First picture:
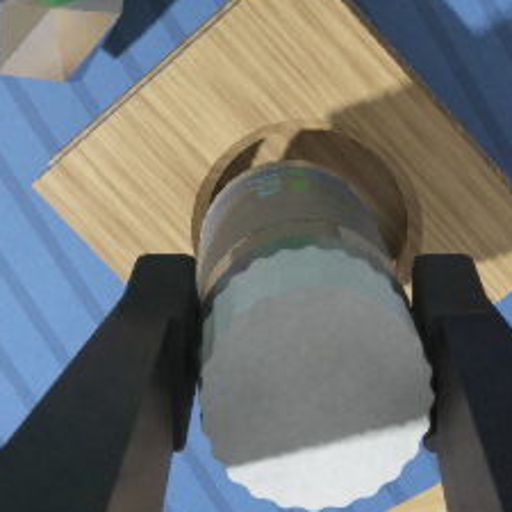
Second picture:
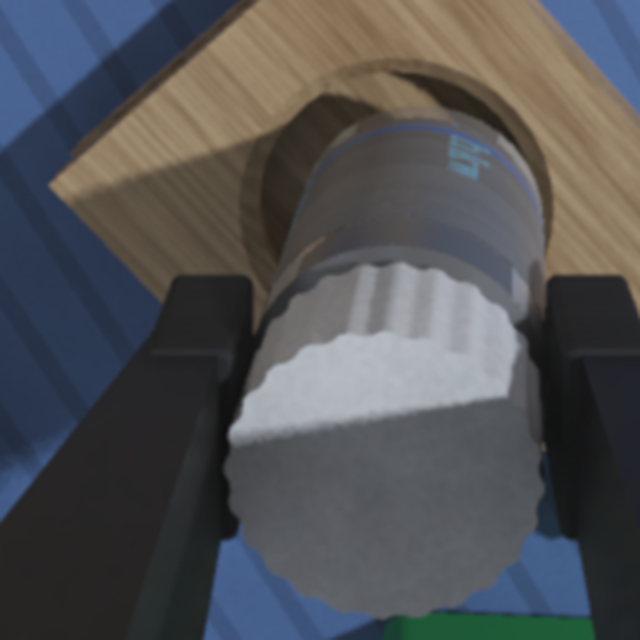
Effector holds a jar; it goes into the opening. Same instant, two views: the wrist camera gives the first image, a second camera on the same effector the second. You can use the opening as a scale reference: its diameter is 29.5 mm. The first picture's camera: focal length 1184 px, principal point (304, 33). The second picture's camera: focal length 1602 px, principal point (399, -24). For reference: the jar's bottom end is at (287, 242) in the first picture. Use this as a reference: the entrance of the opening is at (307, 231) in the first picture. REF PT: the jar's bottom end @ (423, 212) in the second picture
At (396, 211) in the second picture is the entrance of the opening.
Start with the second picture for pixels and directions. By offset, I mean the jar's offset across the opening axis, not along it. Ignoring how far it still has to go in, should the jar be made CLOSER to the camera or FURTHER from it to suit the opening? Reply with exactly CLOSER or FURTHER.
FURTHER
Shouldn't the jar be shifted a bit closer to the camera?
No
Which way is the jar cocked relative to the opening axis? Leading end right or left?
right
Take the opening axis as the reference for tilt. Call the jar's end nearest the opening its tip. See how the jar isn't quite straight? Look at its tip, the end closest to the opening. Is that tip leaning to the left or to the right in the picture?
Right
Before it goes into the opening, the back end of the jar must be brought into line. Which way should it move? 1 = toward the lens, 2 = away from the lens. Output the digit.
1
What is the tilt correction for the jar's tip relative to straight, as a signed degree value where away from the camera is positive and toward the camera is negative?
+3.2°
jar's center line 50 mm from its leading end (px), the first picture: (315, 392)
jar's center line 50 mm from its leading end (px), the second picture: (384, 469)
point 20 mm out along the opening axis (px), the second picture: (395, 281)
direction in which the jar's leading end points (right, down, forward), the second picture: [0.07, -0.24, 0.97]
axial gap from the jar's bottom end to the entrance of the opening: 2 mm
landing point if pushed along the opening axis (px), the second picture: (422, 205)
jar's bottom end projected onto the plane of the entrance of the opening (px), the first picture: (287, 236)
